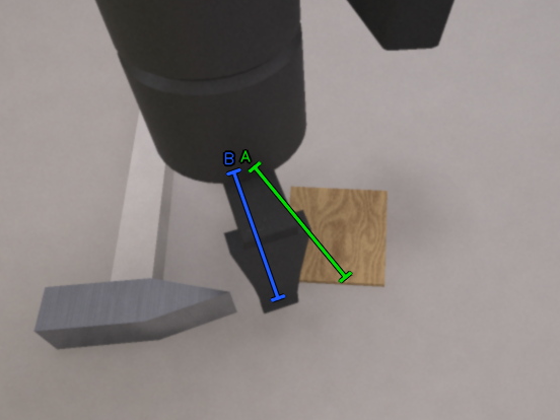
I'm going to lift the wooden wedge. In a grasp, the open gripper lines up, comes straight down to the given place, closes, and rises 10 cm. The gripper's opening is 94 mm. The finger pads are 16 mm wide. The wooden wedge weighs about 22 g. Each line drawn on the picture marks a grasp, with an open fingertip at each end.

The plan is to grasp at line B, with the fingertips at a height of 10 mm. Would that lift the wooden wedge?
No
